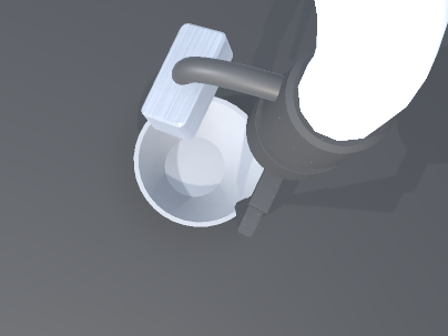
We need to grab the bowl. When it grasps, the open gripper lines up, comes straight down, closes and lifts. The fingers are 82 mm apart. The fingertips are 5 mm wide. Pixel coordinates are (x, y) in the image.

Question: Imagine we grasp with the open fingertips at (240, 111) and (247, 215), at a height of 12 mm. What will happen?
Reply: It slips out as the fingers close.
